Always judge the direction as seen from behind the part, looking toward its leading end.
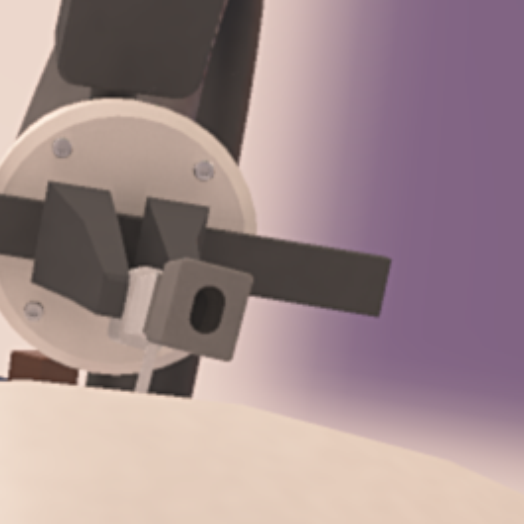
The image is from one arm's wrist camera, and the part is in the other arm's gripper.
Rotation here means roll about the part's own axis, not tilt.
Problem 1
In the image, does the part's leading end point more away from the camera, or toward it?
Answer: Toward
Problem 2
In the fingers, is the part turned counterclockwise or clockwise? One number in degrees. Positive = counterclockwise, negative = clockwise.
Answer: 5
